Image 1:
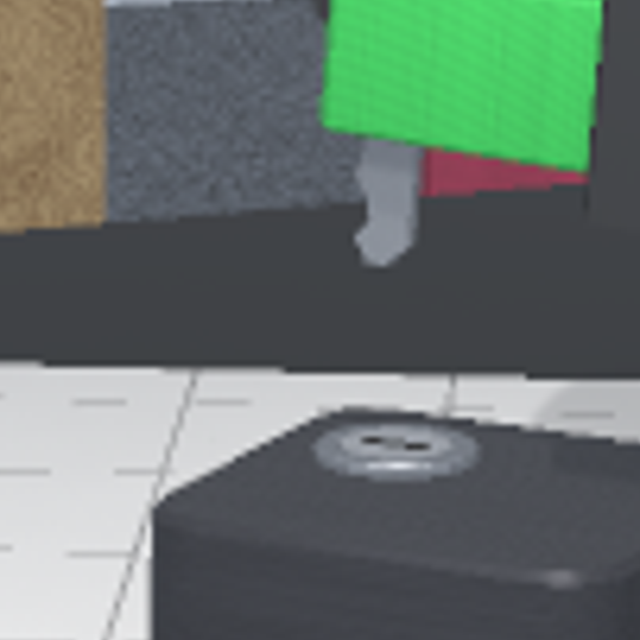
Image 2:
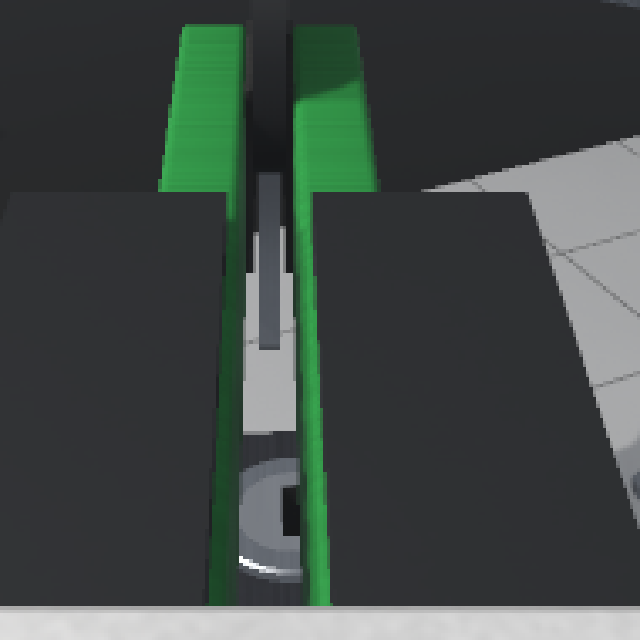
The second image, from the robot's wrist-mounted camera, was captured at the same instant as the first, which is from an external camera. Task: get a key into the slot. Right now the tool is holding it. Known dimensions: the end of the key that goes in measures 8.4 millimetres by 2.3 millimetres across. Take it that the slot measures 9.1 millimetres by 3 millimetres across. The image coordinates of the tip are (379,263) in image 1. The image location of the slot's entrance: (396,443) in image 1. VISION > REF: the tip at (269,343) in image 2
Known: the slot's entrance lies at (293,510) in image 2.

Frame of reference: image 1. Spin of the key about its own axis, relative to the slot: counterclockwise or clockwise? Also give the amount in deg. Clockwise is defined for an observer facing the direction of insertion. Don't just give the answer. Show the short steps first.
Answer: Across its tip, its midline runs from (370,261) to (388,264)
Matched to the slot, that would run from (370,261) to (388,264)
So it's rolled about 0°
Answer: 0°
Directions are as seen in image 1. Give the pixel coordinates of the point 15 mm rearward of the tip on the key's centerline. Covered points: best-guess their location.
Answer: (389,147)
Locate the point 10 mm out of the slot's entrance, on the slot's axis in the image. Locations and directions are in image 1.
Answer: (397,368)
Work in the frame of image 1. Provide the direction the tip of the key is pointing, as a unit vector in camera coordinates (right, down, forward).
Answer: [-0.10, 0.98, 0.14]
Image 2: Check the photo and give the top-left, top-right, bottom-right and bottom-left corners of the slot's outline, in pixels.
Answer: (281,486), (304,485), (306,535), (282,536)
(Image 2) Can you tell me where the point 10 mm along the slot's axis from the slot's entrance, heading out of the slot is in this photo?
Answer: (290,447)
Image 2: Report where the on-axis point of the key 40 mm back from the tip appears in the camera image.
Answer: (269,37)
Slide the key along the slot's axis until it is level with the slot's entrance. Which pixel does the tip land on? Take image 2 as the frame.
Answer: (279,499)
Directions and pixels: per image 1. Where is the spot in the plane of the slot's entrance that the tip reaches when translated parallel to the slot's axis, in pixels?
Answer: (375,445)
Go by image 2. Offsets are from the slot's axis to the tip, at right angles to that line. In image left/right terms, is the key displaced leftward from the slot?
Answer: Yes
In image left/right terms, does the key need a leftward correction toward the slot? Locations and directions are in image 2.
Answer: No
